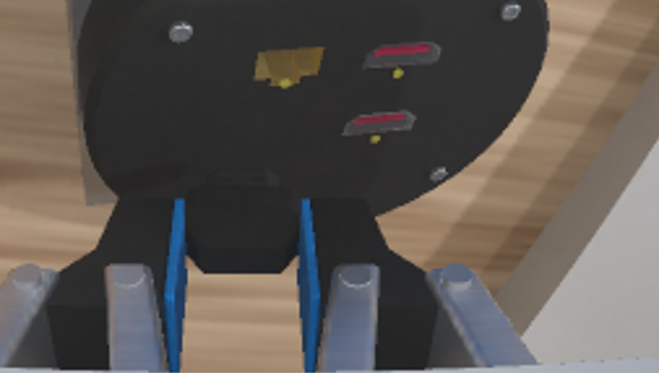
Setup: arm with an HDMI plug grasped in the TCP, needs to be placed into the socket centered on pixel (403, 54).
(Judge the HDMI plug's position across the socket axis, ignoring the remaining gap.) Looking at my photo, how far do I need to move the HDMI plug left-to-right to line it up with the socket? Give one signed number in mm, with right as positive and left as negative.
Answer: +37.4 mm
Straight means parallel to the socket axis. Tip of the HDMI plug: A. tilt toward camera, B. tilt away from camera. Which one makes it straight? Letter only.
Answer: A
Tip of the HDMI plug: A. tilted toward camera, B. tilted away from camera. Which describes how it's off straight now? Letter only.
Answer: B
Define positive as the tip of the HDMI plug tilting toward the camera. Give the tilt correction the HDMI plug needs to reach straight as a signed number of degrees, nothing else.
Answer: 24.3
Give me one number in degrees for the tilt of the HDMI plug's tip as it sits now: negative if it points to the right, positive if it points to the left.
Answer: -4.8°
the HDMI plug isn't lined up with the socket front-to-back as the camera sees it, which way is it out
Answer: back, away from the camera
